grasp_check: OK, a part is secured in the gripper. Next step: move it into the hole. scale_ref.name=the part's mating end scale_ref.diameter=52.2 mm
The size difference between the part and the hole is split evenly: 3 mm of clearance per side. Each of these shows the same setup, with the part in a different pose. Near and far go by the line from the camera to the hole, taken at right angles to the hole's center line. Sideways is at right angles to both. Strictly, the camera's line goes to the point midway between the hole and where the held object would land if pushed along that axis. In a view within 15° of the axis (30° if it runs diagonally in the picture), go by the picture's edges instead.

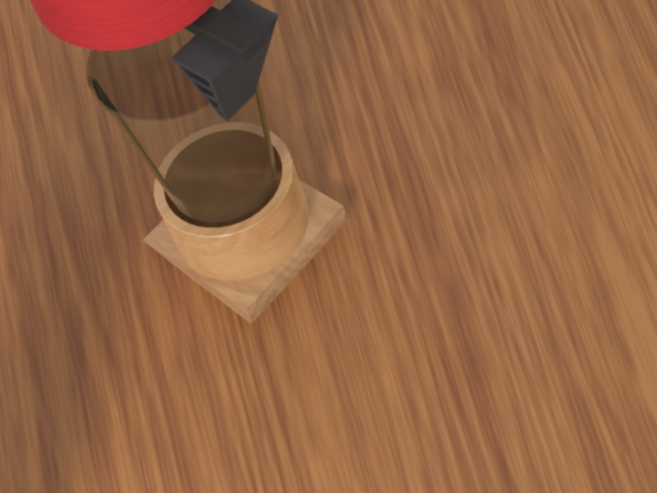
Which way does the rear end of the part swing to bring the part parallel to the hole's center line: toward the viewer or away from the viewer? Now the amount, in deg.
0.0 degrees

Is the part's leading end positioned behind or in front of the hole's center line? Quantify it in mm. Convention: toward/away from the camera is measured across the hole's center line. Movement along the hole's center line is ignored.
0.0 mm

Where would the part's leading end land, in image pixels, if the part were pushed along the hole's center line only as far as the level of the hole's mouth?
[222, 177]

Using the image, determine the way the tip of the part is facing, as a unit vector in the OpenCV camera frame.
[0.15, 0.52, 0.84]

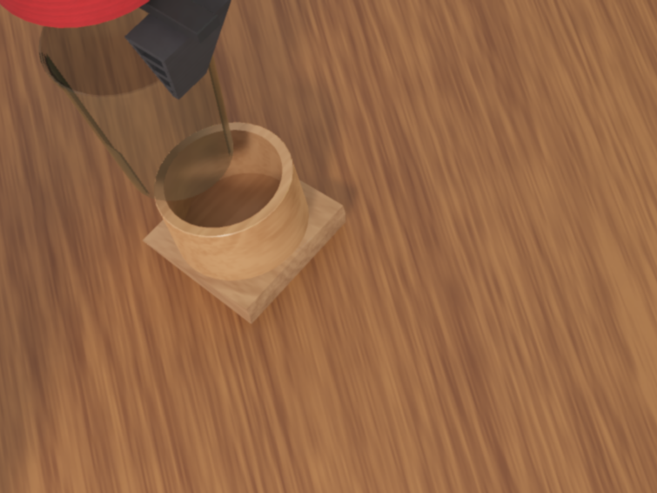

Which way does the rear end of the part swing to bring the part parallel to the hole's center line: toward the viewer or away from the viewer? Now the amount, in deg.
0.2 degrees away

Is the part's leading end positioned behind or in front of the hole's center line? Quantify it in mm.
14.8 mm behind

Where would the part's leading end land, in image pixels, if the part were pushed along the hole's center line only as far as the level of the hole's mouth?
[185, 168]

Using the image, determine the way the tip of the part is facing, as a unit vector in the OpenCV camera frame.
[0.15, 0.52, 0.84]

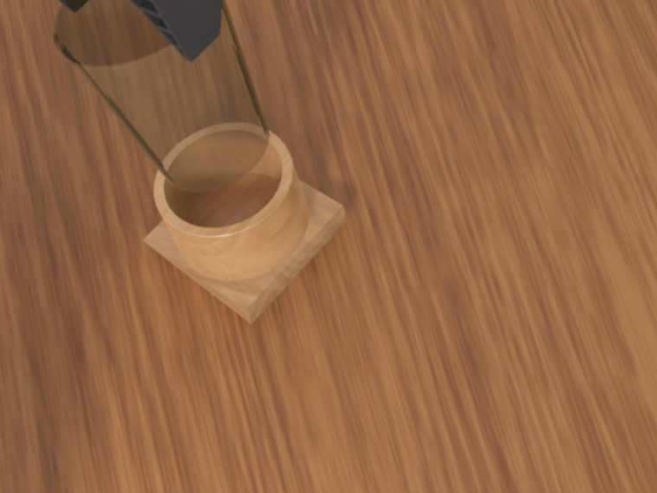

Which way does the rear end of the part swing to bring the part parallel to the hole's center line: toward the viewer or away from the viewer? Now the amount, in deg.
8.3 degrees toward

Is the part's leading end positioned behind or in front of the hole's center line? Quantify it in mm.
7.8 mm in front

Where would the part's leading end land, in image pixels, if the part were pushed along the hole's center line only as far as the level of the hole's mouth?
[231, 187]

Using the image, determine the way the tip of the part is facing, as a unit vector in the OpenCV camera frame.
[0.28, 0.59, 0.76]

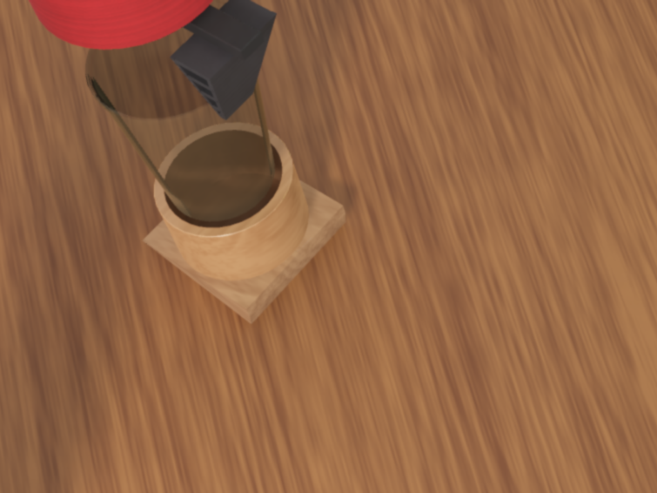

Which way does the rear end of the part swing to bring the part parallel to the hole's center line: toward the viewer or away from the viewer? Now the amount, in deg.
0.0 degrees

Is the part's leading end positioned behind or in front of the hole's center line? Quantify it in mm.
0.8 mm behind

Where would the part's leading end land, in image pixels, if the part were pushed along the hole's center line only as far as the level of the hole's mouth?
[221, 176]

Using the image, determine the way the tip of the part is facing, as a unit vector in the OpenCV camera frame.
[0.15, 0.52, 0.84]

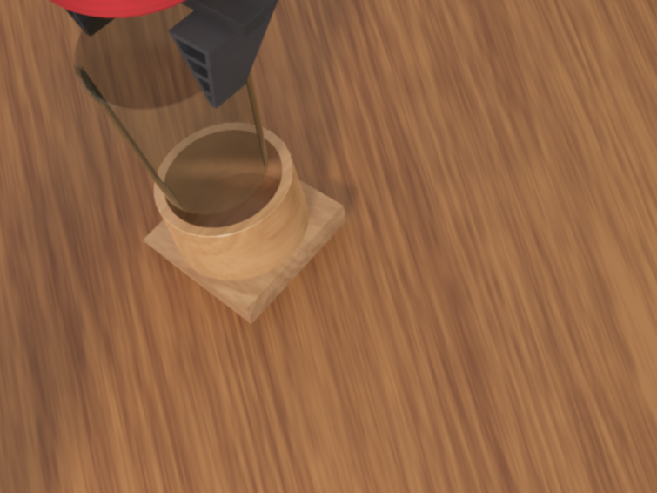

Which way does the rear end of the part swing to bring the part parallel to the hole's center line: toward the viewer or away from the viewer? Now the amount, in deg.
0.1 degrees away

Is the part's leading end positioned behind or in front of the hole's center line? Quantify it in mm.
1.8 mm in front

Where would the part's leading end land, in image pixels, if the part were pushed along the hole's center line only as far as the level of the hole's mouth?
[219, 182]

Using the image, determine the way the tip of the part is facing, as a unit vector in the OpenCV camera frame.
[0.15, 0.52, 0.84]

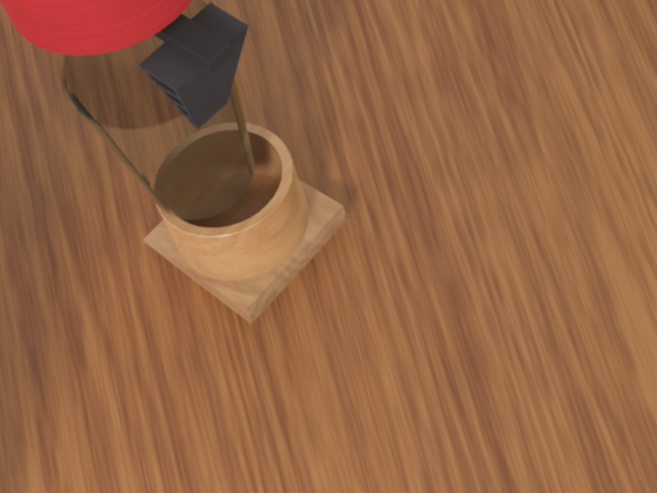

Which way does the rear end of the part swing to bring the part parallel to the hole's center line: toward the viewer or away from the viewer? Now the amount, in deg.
3.7 degrees away

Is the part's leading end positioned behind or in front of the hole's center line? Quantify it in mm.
5.4 mm behind

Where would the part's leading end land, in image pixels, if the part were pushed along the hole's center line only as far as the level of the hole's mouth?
[202, 176]

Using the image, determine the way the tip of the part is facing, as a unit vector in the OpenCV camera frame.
[0.15, 0.46, 0.88]

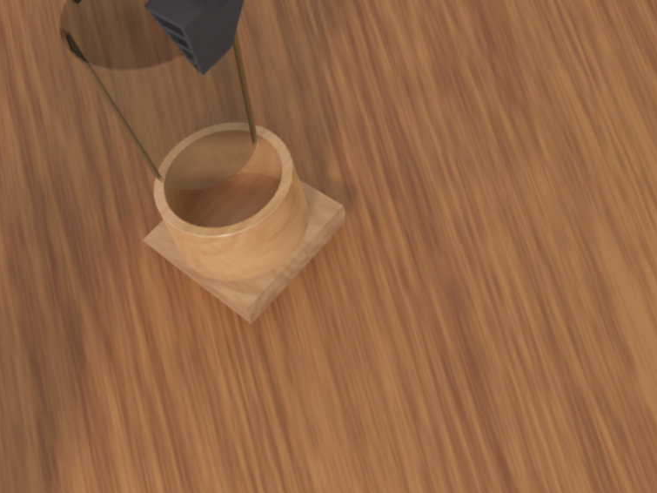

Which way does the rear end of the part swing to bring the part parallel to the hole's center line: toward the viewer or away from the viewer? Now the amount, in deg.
2.7 degrees toward

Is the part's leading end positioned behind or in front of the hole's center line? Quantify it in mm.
2.2 mm behind

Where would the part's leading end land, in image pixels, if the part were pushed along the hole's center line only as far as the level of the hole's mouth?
[215, 177]

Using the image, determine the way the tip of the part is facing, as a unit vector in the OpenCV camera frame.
[0.15, 0.56, 0.81]

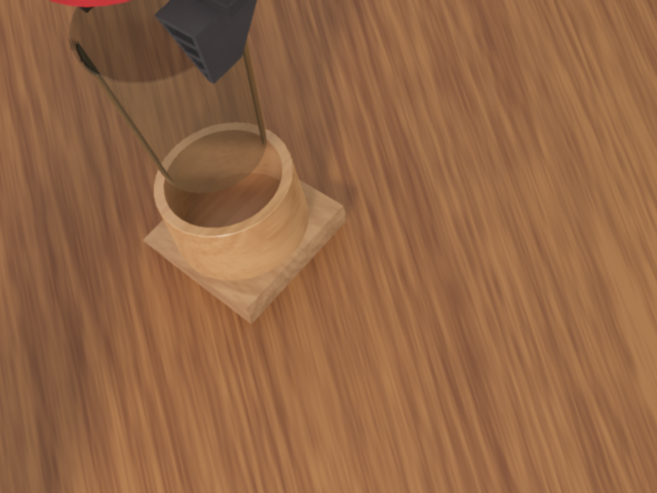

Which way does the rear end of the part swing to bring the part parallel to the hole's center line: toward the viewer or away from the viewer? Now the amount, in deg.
0.3 degrees toward

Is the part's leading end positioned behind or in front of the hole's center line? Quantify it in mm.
1.0 mm behind

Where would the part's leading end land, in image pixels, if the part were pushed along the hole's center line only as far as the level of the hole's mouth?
[223, 175]

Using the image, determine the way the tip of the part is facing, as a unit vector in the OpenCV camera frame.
[0.16, 0.52, 0.84]
